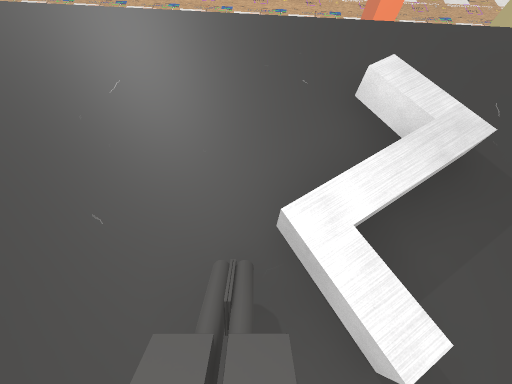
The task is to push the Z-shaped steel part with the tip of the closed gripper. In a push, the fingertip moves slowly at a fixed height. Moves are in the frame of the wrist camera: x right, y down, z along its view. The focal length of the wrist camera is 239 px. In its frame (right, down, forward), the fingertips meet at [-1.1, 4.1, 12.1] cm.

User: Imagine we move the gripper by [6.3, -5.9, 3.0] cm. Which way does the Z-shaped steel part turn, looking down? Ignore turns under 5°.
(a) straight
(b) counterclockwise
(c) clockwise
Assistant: c

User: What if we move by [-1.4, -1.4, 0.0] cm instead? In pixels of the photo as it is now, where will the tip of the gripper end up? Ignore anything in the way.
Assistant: [205, 247]
